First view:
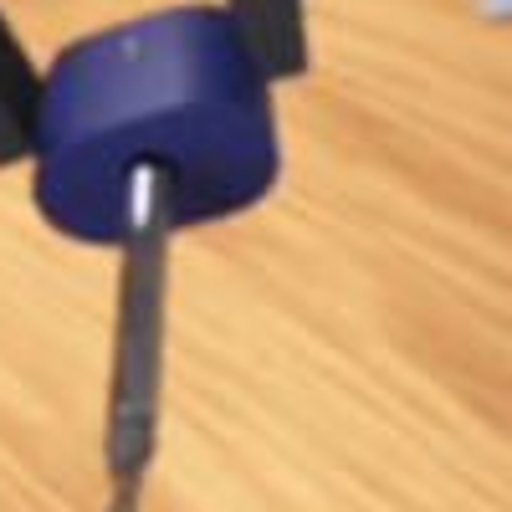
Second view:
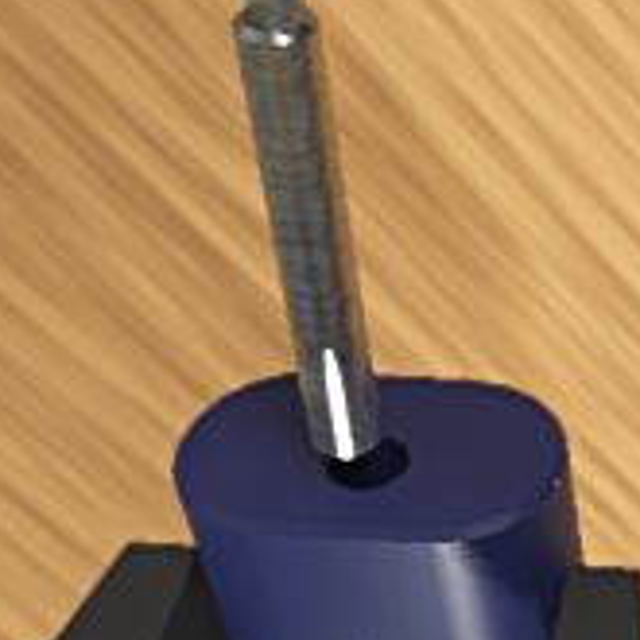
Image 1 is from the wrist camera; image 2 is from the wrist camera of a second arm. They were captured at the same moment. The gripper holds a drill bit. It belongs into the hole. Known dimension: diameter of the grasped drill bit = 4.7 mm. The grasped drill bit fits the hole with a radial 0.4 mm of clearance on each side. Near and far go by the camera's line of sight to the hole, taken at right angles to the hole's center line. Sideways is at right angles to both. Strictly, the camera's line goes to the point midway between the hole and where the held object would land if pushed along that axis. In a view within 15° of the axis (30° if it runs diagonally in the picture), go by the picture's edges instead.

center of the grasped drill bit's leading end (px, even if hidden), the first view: (150, 182)
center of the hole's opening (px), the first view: (150, 174)
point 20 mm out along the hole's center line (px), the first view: (149, 305)
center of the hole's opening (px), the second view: (366, 458)
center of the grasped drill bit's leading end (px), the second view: (347, 438)
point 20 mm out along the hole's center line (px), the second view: (308, 222)
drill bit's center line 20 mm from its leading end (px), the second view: (304, 191)
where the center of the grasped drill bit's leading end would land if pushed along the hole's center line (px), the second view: (355, 469)
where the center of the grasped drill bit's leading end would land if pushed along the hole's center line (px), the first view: (150, 165)

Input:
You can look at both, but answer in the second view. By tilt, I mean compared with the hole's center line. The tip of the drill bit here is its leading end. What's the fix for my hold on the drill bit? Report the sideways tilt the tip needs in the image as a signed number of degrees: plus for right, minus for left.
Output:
3°

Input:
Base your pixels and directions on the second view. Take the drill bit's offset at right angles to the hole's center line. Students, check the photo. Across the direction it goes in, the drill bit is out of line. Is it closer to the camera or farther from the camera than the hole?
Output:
Closer

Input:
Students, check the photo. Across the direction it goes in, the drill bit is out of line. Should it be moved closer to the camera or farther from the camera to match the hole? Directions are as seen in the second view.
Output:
Farther

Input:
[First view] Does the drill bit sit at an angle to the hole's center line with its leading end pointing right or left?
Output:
right

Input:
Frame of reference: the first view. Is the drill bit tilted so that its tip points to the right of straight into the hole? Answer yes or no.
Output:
yes
